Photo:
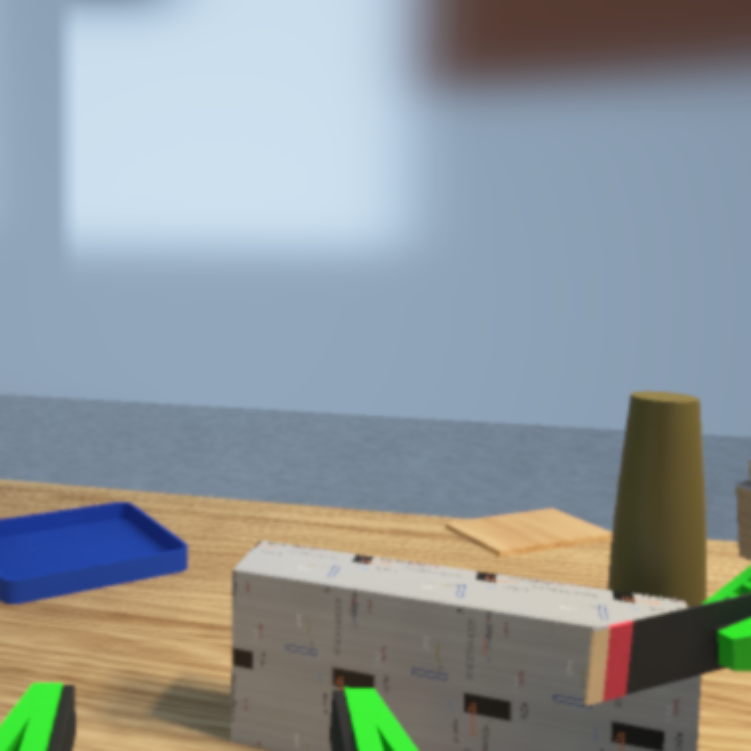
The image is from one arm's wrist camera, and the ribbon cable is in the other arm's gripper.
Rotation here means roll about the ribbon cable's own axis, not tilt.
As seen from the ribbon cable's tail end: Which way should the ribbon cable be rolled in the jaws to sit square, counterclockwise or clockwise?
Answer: clockwise
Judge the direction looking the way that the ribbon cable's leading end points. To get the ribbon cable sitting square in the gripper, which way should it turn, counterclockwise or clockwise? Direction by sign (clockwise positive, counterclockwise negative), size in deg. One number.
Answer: 7.7
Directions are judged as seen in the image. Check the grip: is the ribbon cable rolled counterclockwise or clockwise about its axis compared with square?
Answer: clockwise
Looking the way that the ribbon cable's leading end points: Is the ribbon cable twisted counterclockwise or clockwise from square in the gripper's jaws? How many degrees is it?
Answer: counterclockwise, 7.7°
